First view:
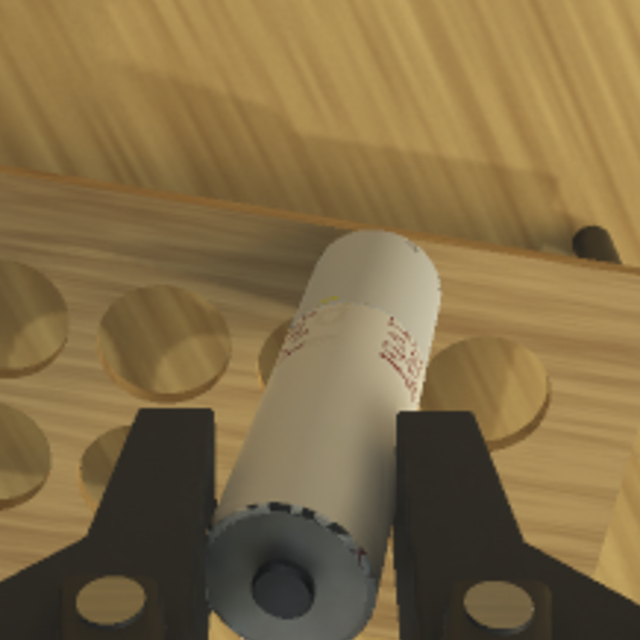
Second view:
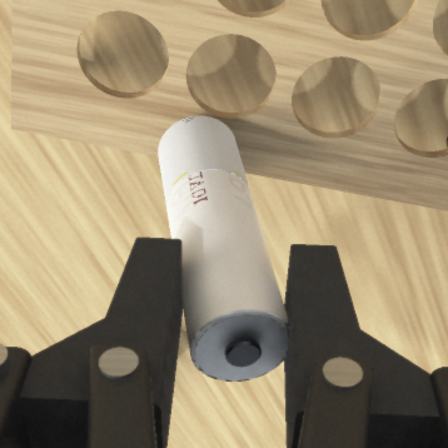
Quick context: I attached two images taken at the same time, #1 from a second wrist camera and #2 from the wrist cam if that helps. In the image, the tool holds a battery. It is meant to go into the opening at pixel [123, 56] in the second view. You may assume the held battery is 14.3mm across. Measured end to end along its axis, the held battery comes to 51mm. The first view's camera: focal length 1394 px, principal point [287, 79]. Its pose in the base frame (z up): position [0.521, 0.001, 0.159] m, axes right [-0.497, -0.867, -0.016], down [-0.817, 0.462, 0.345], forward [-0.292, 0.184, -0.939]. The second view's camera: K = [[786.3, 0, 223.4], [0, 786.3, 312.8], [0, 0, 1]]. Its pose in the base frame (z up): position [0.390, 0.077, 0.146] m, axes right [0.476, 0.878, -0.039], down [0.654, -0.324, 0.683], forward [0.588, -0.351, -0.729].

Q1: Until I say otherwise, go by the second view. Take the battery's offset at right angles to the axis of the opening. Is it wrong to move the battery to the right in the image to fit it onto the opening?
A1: Yes
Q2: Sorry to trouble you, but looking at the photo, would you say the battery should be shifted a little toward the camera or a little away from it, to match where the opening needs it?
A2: toward
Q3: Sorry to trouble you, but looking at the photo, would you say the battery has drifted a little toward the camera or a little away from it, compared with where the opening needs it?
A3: away
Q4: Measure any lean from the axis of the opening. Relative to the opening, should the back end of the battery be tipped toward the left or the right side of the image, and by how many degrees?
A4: Toward the left side, 11 degrees
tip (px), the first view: [377, 287]
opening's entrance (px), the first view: [483, 395]
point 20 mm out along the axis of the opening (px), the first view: [506, 503]
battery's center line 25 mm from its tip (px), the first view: [339, 409]
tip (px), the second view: [197, 149]
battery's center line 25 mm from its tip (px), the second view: [216, 235]
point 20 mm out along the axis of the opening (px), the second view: [105, 114]
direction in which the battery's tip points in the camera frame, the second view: [-0.15, -0.69, 0.71]
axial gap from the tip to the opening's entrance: 0.31 cm
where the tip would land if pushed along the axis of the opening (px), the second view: [198, 140]
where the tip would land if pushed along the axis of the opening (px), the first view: [375, 273]
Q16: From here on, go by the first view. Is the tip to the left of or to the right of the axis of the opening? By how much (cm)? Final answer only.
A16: 1.01 cm left
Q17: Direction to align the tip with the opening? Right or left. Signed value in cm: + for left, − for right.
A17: -1.01
